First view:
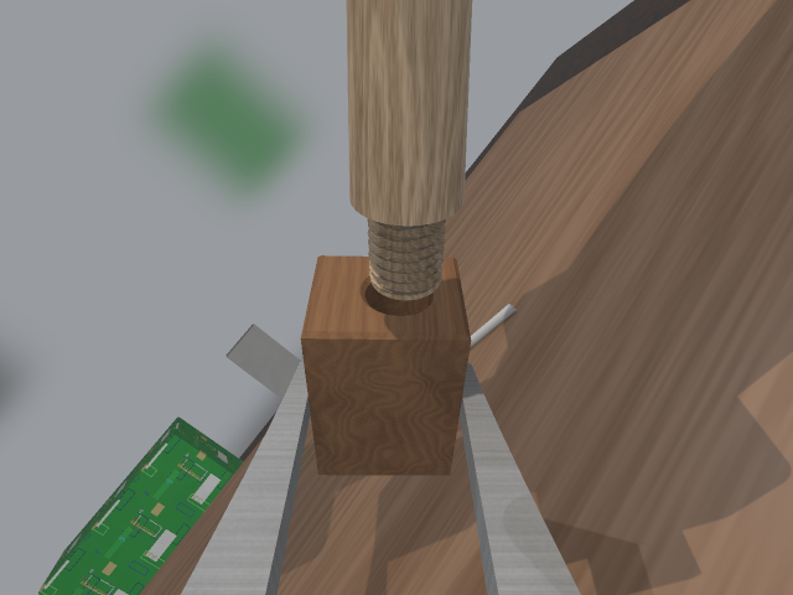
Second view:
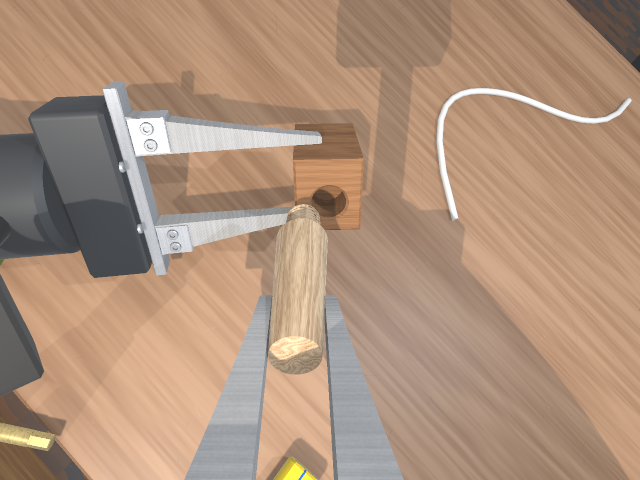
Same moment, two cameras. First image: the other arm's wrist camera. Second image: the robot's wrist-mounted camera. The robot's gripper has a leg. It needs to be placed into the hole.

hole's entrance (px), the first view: (399, 290)
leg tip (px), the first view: (405, 279)
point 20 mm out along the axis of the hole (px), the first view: (401, 221)
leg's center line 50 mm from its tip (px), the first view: (408, 24)
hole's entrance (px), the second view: (328, 203)
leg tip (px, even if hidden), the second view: (303, 218)
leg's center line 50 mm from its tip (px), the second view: (299, 283)
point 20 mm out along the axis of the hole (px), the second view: (331, 223)
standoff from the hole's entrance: 12.8 mm
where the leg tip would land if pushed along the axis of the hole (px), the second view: (303, 205)
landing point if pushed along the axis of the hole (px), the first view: (403, 323)
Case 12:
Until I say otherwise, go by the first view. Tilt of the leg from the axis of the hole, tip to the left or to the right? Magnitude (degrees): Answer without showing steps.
right, 1.4 degrees
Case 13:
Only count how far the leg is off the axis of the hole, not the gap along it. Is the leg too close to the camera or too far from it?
Too close
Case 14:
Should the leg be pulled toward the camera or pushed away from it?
pushed
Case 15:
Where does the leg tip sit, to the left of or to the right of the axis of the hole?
right
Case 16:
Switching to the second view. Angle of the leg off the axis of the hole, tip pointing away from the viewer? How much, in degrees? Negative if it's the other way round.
1.5
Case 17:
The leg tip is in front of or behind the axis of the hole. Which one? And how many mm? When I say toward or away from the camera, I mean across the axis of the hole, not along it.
behind, 0.5 mm
